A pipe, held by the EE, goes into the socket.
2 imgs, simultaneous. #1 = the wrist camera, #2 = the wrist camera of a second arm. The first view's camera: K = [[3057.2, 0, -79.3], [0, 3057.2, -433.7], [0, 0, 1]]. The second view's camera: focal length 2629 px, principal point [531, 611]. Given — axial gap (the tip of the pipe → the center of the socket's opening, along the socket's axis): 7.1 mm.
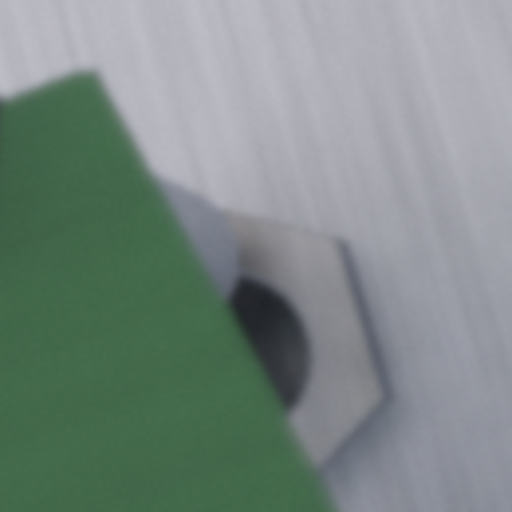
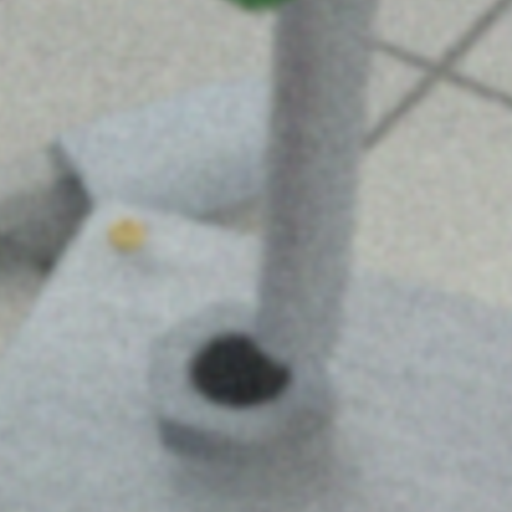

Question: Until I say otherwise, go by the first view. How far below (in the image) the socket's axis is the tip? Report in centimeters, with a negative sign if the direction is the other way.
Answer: -0.59
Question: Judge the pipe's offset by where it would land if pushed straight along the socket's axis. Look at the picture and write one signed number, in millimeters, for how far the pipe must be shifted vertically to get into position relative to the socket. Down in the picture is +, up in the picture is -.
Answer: +5.9 mm
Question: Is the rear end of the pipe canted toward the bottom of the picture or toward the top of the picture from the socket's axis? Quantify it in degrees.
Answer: Up, 4.4°
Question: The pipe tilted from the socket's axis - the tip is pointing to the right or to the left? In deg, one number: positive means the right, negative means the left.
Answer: +1.5
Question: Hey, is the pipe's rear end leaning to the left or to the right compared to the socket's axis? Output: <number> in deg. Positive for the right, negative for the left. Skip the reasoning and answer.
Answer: -1.5
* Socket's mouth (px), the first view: [228, 355]
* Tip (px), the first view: [171, 258]
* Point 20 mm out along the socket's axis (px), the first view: [154, 354]
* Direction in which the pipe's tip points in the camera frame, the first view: [0.33, 0.31, 0.89]
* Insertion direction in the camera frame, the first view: [0.31, 0.24, 0.92]
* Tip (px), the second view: [298, 333]
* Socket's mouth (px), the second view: [240, 368]
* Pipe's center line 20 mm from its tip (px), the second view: [311, 185]
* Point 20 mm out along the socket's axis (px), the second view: [233, 223]
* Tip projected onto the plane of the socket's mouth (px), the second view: [299, 382]
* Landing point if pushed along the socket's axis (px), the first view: [196, 262]
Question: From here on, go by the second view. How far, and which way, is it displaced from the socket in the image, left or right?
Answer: 5.8 mm right
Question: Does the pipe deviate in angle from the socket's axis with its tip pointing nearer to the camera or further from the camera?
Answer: Further
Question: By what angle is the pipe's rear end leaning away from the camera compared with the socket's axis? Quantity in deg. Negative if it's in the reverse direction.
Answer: -1.6
